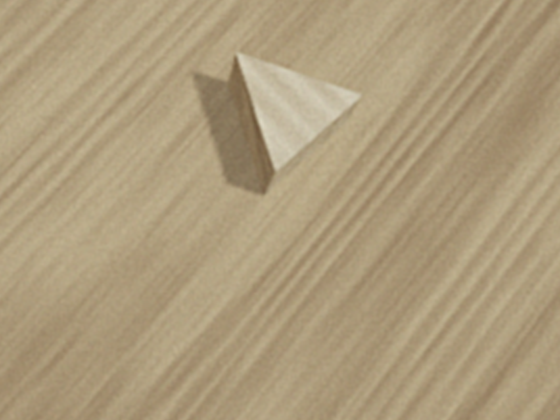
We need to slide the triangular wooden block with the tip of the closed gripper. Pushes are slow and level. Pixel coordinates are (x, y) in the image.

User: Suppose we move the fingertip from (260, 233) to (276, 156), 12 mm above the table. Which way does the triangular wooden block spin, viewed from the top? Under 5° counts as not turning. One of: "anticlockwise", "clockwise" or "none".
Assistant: none
